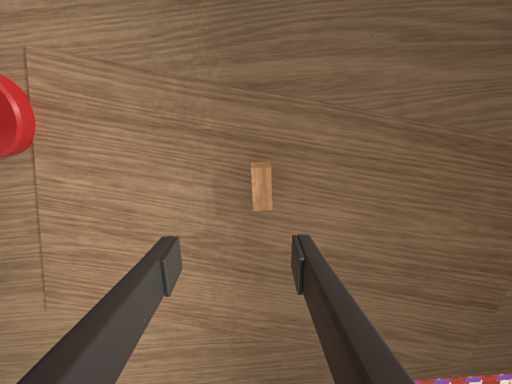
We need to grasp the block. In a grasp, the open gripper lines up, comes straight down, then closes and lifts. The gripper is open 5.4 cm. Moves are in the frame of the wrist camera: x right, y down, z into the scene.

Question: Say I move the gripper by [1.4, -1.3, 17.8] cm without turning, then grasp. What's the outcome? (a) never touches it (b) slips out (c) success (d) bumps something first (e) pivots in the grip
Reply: c

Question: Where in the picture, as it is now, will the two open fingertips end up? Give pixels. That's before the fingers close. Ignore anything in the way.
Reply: [236, 206] and [282, 205]
